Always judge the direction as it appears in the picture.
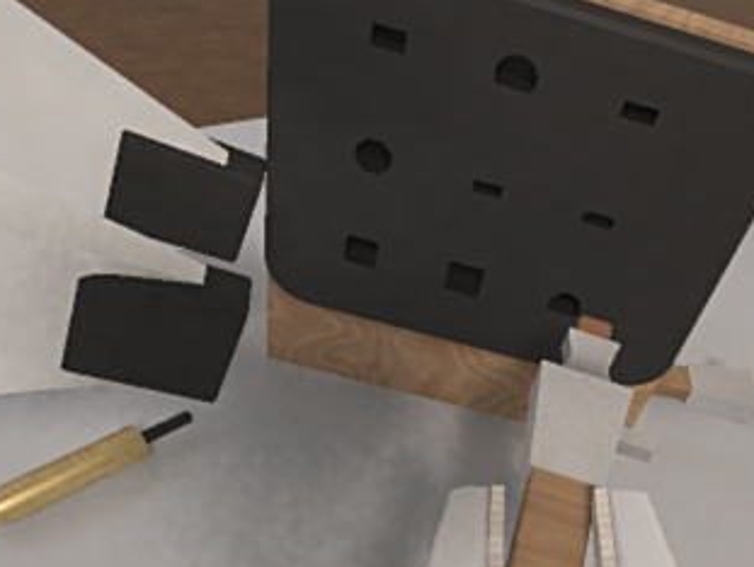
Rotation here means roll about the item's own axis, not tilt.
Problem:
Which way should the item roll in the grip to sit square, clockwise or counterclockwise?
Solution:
counterclockwise
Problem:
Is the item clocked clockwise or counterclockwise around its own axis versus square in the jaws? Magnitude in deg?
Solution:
12° clockwise
